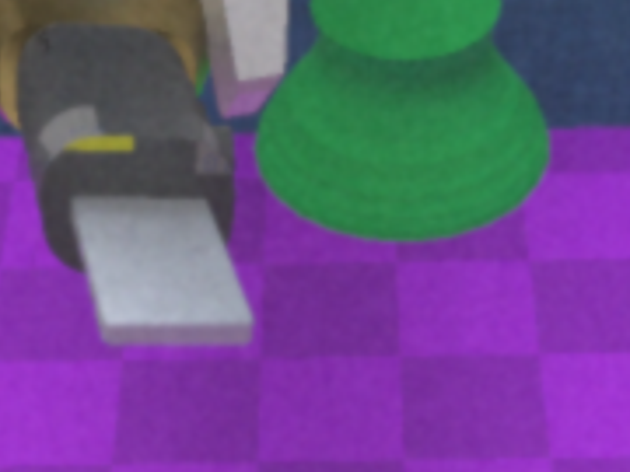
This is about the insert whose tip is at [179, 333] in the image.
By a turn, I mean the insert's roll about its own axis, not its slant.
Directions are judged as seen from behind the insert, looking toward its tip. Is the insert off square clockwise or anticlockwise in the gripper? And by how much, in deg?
11.5° anticlockwise
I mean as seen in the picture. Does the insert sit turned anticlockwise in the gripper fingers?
no
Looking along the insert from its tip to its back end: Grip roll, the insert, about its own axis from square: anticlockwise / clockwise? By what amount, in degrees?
11.5° clockwise
